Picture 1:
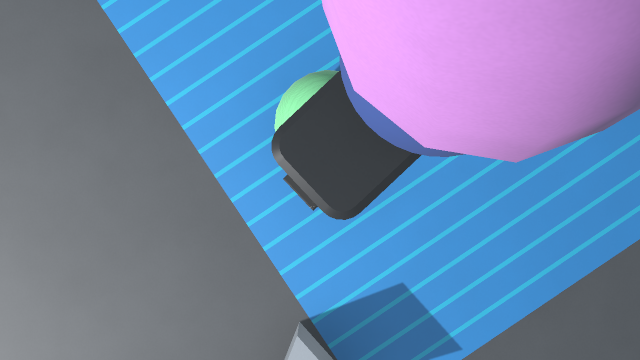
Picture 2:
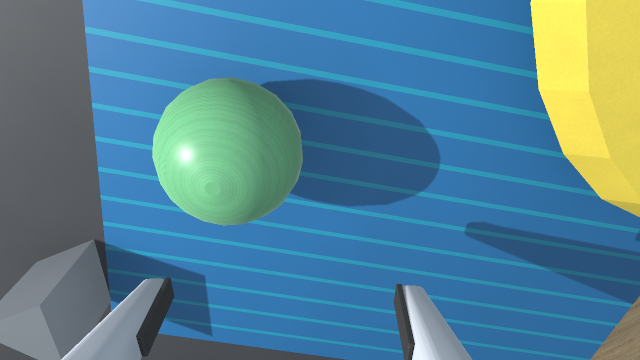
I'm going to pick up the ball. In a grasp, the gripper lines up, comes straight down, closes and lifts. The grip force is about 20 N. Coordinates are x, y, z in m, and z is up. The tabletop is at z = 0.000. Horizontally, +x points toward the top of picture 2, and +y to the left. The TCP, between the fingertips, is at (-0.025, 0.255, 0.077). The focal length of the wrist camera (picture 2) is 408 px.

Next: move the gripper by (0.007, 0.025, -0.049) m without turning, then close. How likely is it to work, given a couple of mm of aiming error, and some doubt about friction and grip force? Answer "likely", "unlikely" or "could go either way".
likely

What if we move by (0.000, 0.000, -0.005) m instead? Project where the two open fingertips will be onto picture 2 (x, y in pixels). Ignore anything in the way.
(179, 273) and (392, 279)

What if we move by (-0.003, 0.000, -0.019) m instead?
(194, 249) and (385, 254)

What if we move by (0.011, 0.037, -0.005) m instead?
(37, 241) and (260, 247)
